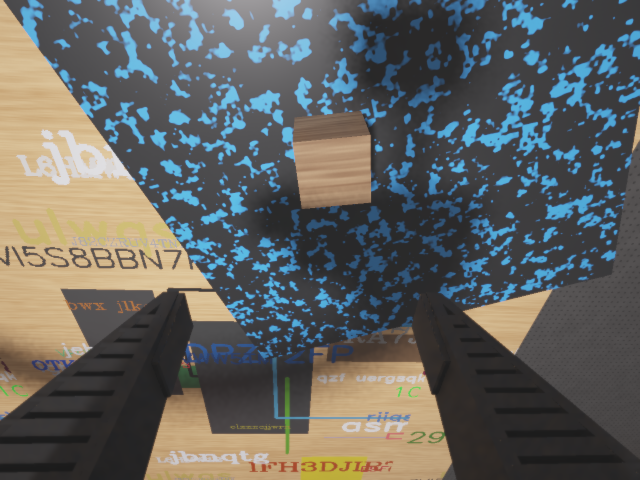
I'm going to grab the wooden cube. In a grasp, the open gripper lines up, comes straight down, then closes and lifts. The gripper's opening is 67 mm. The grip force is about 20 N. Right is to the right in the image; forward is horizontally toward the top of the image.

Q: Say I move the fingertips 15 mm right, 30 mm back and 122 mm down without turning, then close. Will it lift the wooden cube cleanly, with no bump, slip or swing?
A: No.

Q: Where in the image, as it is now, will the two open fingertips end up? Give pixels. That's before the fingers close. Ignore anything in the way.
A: (276, 195) and (385, 196)

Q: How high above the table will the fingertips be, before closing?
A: 13 mm

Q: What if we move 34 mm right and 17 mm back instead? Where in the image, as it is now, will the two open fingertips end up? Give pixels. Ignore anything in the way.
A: (306, 343) and (509, 342)

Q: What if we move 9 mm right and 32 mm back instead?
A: (234, 372) and (426, 371)

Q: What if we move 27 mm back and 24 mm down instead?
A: (220, 312) and (390, 312)

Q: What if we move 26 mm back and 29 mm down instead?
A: (222, 300) and (388, 300)

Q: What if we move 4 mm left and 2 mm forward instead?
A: (175, 305) and (403, 305)

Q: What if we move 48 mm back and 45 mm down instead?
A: (235, 308) and (377, 308)

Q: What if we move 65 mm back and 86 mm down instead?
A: (250, 277) and (364, 277)
